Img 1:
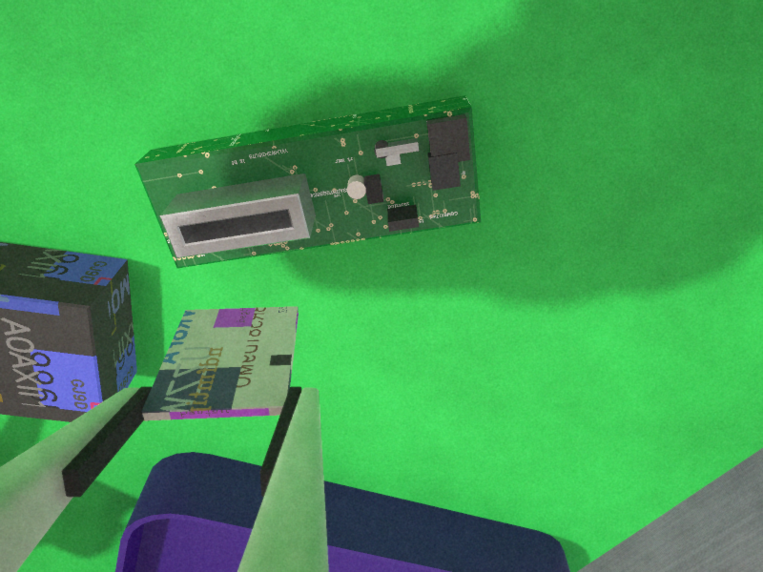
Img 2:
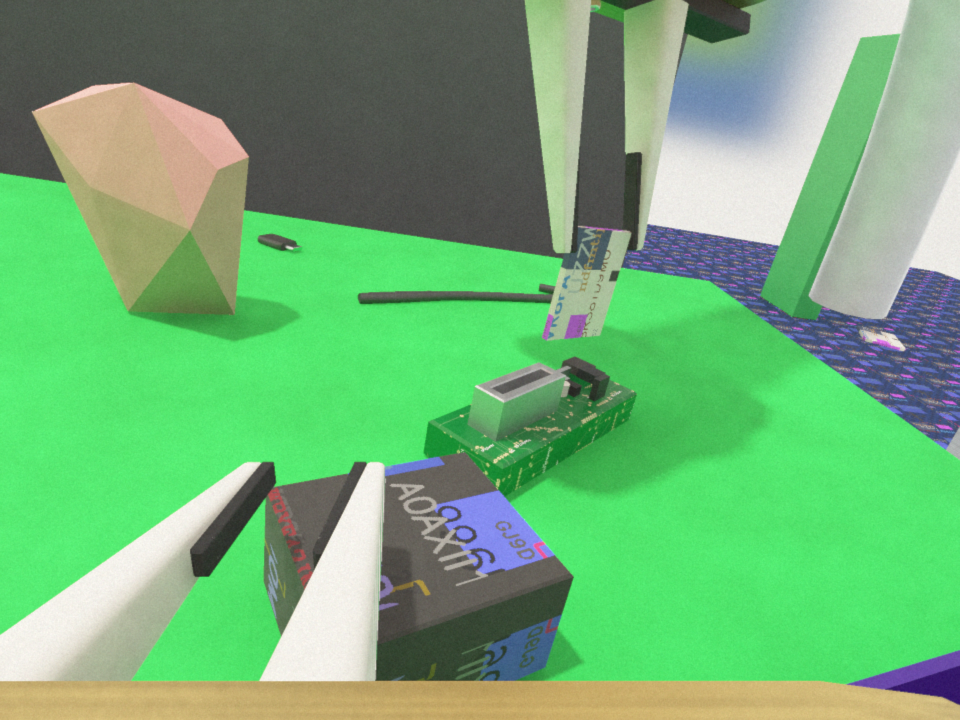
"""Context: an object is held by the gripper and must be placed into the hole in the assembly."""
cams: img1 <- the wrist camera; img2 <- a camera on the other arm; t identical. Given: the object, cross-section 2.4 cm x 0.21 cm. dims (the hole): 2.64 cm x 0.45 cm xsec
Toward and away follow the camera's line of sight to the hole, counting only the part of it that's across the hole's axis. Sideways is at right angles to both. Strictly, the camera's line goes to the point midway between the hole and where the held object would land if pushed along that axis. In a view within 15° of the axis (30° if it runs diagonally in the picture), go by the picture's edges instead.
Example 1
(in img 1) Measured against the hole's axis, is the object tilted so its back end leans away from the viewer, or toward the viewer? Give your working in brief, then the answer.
Leading end at [242, 311]
30 mm back along its center line: [216, 406]
If it were straight, that would be at [206, 407]
The difference has a component of 5.0 px toward the viewer
At about 4.27 px/mm, that's 5.0 / 4.27 = 1.2 mm
Its back end leans asin(1.2 / 30) = 2° that way, so its leading end points away from the viewer
=> toward
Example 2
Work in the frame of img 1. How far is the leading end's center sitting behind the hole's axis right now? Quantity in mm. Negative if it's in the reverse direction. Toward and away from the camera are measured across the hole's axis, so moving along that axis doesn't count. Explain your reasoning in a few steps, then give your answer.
Img 1: leading end at [242, 311], hole at [235, 227]
Img 2: leading end at [571, 337], hole at [522, 379]
Let g be the gap along the axis, d the offset away from img 1's camera, and s the offset to the right in img 1
s ≈ 8.9 mm
In img 1 it looks 15.5 mm out along the axis: 0.48 g + 0.88 d - 0.06 s = 15.5
In img 2 it looks 15.4 mm out along the axis: 0.91 g - 0.39 d + 0.15 s = 15.4
Solving: g = 18.9 mm, d = 7.9 mm
=> 7.9
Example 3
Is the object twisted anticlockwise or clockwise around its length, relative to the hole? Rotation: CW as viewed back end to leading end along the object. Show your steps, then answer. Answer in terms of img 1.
Across its leading end, its midline runs from [186, 313] to [298, 309]
Matched to the hole, that would run from [188, 321] to [296, 302]
So it's rolled about 10° clockwise
=> clockwise
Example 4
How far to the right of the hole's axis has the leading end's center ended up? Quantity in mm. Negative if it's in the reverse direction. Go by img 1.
8.9
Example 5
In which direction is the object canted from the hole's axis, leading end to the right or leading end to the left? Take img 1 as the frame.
left
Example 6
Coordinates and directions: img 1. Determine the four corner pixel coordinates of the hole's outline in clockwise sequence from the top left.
[178, 227], [287, 210], [292, 227], [185, 244]
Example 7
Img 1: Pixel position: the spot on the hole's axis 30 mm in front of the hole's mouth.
[200, 294]
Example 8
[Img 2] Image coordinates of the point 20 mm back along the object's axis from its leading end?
[590, 271]
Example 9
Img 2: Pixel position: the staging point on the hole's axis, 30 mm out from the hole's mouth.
[543, 289]
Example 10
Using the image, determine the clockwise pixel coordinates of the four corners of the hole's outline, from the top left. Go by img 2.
[491, 387], [541, 367], [552, 373], [502, 393]
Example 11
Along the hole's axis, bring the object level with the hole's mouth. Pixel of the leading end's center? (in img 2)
[557, 393]
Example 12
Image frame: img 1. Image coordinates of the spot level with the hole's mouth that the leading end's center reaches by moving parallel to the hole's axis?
[258, 269]
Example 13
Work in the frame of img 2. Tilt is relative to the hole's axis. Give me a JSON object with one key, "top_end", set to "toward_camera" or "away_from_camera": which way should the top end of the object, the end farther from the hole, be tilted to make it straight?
{"top_end": "toward_camera"}
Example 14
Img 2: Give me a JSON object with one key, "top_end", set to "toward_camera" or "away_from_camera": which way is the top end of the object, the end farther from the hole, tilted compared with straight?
{"top_end": "away_from_camera"}
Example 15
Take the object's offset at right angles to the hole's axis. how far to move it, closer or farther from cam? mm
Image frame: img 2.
farther, 3.8 mm
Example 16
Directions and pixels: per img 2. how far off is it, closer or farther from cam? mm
closer, 3.8 mm
